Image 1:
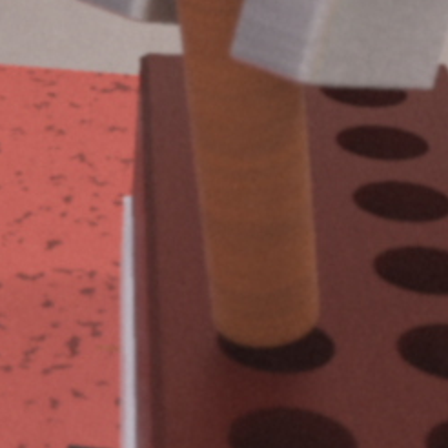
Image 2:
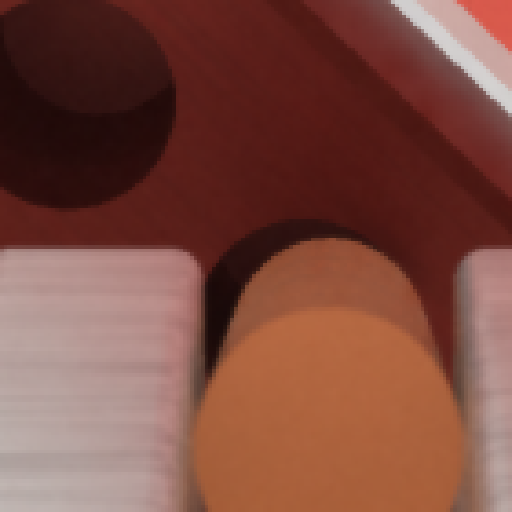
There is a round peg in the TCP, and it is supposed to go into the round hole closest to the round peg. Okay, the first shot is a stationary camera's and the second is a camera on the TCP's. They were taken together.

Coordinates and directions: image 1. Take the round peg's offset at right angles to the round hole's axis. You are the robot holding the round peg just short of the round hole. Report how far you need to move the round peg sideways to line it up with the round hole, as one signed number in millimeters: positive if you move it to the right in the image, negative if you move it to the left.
+1.5 mm
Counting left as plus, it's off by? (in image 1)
1.5 mm
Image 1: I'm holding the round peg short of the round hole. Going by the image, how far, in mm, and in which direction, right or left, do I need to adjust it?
1.5 mm, right
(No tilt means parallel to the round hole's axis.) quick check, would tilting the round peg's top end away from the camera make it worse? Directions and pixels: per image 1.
no
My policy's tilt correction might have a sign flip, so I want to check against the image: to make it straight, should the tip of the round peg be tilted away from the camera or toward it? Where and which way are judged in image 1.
The tip should be tilted toward the camera.
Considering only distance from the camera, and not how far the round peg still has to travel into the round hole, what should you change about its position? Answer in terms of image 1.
Move it closer to the camera
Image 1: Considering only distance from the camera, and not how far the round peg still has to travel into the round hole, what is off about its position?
It is too far from the camera
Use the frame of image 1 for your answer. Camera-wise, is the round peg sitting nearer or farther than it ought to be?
farther
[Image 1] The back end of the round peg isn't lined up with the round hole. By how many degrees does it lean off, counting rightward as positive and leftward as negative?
-9°
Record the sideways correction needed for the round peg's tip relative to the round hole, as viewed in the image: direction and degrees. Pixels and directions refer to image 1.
Left, 9°
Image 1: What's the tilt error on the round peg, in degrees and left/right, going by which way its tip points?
9° right
